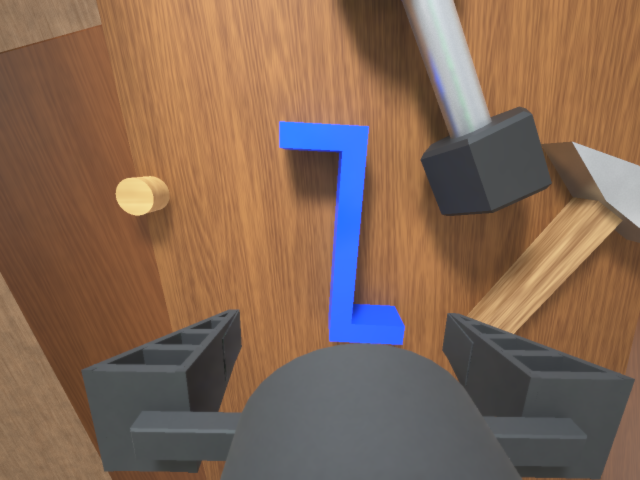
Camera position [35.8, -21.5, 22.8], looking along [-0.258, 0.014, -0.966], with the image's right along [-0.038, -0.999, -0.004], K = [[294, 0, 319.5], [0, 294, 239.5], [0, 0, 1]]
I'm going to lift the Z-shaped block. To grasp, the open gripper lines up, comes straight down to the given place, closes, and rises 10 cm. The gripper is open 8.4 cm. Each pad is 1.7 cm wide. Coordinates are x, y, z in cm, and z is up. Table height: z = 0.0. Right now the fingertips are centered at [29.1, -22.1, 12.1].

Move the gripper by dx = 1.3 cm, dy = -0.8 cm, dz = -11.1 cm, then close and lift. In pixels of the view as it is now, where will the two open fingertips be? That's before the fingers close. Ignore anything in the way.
[287, 233] and [397, 234]

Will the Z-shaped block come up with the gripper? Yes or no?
Yes
